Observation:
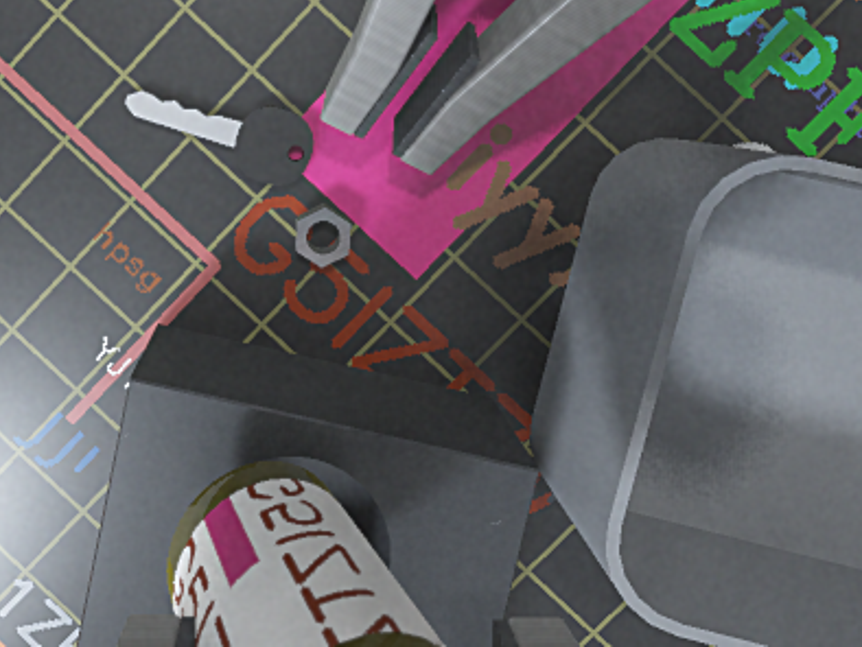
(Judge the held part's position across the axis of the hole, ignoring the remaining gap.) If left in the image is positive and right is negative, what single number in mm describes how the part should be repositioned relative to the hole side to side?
-7.8 mm
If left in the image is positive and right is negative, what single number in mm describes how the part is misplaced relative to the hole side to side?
+7.8 mm
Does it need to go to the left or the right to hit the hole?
right
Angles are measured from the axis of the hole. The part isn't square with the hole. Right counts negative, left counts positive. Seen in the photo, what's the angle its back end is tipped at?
-20°
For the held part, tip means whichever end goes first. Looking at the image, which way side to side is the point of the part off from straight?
Left
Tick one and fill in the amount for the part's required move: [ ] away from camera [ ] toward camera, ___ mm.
Away from camera, 7.3 mm
